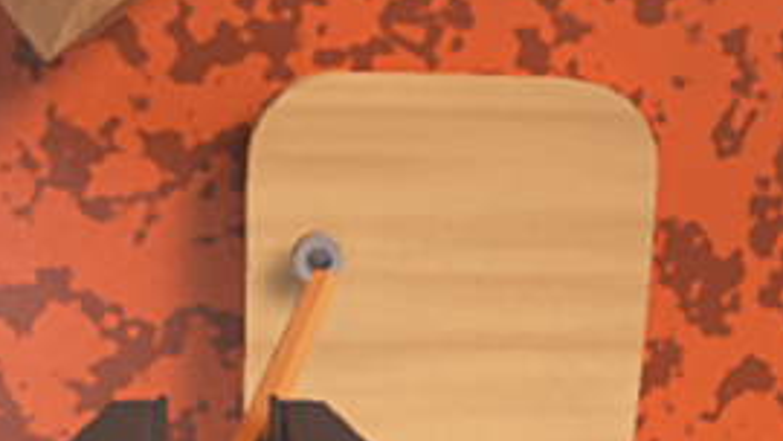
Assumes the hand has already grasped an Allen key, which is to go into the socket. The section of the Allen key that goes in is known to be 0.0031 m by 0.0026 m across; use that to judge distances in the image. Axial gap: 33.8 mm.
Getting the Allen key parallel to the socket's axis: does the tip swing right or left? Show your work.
Tip at [323, 281]
20 mm back along its center line: [279, 379]
If it were straight, that would be at [342, 335]
The difference has a component of 61.2 px left
At about 11.76 px/mm, that's 61.2 / 11.76 = 5.2 mm
Its tail end leans asin(5.2 / 20) = 15° that way, so its tip points right
Answer: Left
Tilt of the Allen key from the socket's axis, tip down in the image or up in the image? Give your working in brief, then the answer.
Tip at [323, 281]
20 mm back along its center line: [279, 379]
If it were straight, that would be at [342, 335]
The difference has a component of 47.6 px down in the image
At about 11.29 px/mm, that's 47.6 / 11.29 = 4.2 mm
Its tail end leans asin(4.2 / 20) = 12° that way, so its tip points up in the image
Answer: Up
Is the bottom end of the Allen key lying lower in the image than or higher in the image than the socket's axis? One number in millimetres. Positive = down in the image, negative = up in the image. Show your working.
Tip at [323, 281], socket at [318, 260]
Gap along the axis ≈ 33.8 mm
Pushed straight in, it lands at [301, 220]
Its miss has a component of 40.6 px up in the image
Scale that way ≈ 7.72 px/mm
Offset = 40.6 / 7.72 = 5.3 mm
Answer: -5.3
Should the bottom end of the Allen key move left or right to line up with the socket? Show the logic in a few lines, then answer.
Tip at [323, 281], socket at [318, 260]
Gap along the axis ≈ 33.8 mm
Pushed straight in, it lands at [301, 220]
Its miss has a component of 18.2 px left
Scale that way ≈ 7.83 px/mm
Offset = 18.2 / 7.83 = 2.3 mm
Answer: Right
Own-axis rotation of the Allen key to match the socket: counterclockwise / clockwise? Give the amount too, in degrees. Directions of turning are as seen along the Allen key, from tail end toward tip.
Can't tell exactly from this view: probably between 26° clockwise and 4° counterclockwise. A closer look or another angle would help.
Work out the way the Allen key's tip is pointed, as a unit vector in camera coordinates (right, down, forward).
[0.26, -0.39, 0.88]
